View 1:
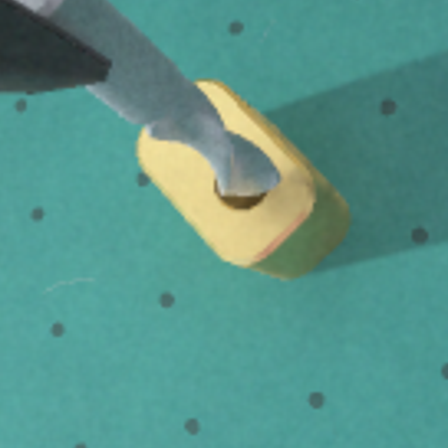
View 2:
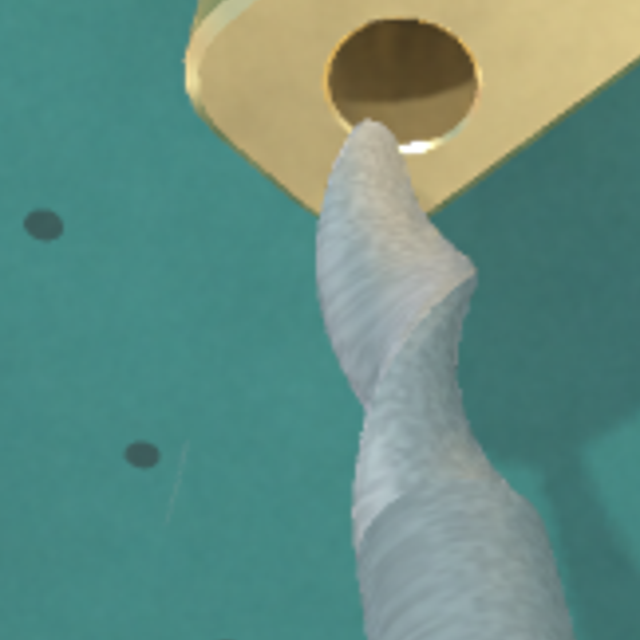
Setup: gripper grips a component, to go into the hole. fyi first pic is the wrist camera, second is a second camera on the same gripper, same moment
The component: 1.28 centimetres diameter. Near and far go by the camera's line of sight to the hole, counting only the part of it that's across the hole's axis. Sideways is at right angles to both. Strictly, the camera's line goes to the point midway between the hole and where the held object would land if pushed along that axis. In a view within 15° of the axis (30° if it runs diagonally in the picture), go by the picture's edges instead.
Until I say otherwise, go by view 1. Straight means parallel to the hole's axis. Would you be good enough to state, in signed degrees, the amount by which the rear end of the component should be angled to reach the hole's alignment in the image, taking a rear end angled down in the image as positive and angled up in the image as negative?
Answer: +5.5°
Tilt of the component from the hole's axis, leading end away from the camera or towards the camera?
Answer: towards
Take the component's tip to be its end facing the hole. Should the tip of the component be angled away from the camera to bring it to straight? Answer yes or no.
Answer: yes
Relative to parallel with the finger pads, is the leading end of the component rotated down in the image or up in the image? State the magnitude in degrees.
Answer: down, 8.9°
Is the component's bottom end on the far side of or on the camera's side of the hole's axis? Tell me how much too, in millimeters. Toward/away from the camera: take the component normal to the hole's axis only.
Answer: camera's side, 6 mm
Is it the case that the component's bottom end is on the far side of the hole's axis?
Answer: no
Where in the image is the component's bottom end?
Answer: (254, 182)
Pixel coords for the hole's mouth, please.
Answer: (242, 181)
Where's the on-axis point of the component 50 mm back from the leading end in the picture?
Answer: (146, 88)
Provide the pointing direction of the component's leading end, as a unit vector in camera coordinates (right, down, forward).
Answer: [0.34, 0.14, 0.93]
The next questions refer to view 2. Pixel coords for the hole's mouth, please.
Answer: (402, 85)
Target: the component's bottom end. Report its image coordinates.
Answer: (377, 183)
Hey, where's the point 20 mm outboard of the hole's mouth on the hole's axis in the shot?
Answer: (392, 218)
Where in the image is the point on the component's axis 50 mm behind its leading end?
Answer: (455, 566)
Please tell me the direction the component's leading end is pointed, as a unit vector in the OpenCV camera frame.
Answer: [-0.15, -0.51, 0.85]
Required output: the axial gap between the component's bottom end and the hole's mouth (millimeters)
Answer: 7 mm
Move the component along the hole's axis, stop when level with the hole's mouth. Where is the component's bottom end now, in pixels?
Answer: (381, 136)
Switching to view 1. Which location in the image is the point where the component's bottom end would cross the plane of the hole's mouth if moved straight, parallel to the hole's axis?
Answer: (264, 189)
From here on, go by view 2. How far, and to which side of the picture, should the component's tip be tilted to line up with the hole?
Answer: 8.5° to the right
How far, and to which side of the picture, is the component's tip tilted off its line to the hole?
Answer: 8.5° to the left
